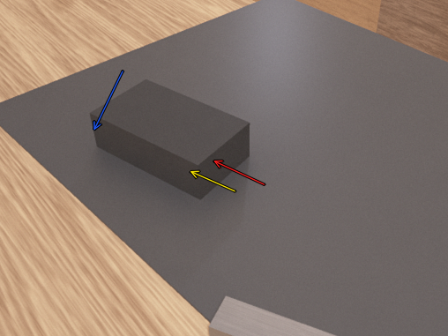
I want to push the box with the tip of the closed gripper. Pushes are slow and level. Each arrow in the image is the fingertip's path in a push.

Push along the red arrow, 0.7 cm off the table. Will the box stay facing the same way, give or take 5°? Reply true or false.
true
